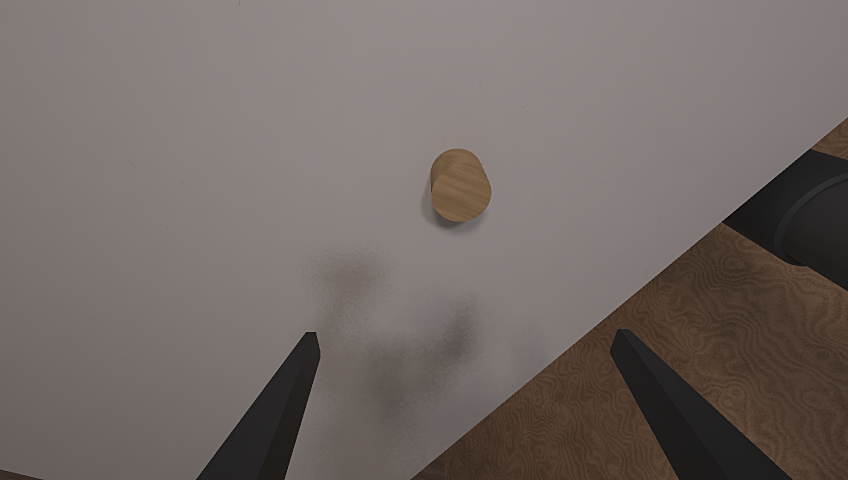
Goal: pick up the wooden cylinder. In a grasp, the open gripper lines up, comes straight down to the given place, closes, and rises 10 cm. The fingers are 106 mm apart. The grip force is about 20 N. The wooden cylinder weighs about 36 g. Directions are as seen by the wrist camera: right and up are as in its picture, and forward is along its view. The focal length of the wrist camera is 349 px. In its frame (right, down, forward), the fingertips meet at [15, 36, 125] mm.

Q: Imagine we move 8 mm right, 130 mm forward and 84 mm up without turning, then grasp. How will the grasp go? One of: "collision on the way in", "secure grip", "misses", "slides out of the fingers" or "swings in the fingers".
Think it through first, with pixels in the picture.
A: Open fingertips: [383, 175] and [528, 174]
Their height above the table: 28 mm
Way in: clear.
The fingers overlap it by 15 mm from their tips.
Width at the pads: 42 mm
Once gripped, the pads press on it about 10° from head-on.
Weight: about 36 g
Center of mass: [458, 183], 9 mm horizontally from the middle of where it's gripped
The pads can hold that.
Answer: secure grip

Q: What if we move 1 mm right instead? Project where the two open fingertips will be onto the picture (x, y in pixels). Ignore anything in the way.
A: [322, 342] and [617, 339]

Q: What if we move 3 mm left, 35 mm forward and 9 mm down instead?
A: [334, 339] and [565, 337]
